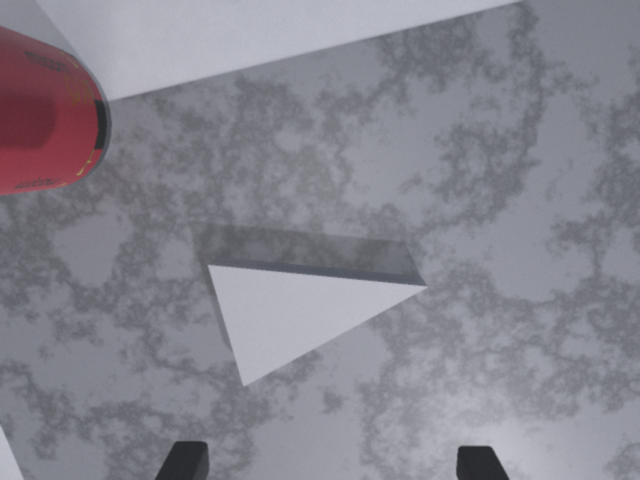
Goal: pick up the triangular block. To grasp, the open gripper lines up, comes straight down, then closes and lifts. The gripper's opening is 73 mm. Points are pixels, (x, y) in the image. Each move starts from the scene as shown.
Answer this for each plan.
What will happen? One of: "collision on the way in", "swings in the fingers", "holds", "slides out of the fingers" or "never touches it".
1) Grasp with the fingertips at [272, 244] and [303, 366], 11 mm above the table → holds
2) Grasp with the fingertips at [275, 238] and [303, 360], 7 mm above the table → holds
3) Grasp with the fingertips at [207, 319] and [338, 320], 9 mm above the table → collision on the way in
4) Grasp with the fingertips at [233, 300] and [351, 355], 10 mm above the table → collision on the way in
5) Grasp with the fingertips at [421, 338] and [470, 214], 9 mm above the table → never touches it
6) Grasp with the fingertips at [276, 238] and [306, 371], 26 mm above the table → never touches it
